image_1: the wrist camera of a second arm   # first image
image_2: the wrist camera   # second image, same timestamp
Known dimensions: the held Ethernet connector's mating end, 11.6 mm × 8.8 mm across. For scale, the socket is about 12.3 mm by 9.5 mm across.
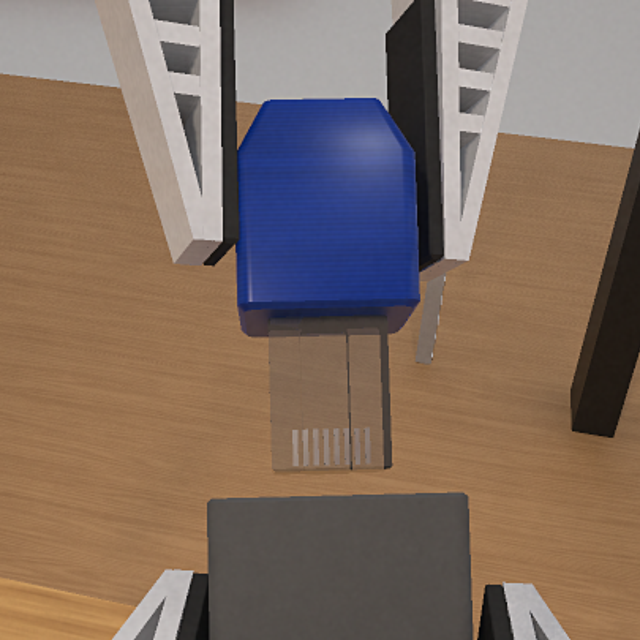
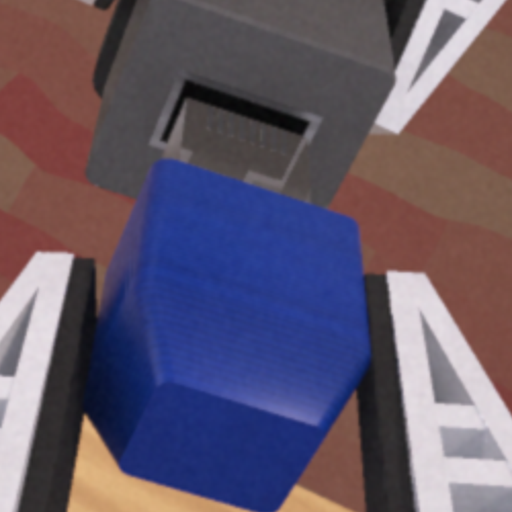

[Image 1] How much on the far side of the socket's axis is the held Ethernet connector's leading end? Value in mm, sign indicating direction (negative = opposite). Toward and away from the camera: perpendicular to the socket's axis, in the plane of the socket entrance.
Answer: 0
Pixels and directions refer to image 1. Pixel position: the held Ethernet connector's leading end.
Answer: (330, 471)
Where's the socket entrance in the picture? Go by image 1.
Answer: (330, 497)
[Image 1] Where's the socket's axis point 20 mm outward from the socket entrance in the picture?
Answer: (325, 299)
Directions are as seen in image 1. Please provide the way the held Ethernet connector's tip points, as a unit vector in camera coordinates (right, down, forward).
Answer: [0.03, 1.00, -0.05]
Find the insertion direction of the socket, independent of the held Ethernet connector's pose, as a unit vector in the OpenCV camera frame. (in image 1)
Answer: [0.03, 1.00, -0.05]
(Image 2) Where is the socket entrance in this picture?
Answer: (234, 131)
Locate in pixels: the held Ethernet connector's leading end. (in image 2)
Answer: (234, 144)
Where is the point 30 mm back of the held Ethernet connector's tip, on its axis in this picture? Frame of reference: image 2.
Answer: (222, 387)
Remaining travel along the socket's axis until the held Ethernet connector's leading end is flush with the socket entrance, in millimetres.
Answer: 3 mm
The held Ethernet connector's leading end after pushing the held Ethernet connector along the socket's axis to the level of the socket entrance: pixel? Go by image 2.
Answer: (235, 129)
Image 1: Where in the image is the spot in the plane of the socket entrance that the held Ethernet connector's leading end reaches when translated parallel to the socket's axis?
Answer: (330, 497)
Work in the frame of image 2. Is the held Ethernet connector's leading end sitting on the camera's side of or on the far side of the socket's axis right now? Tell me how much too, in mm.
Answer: 0 mm
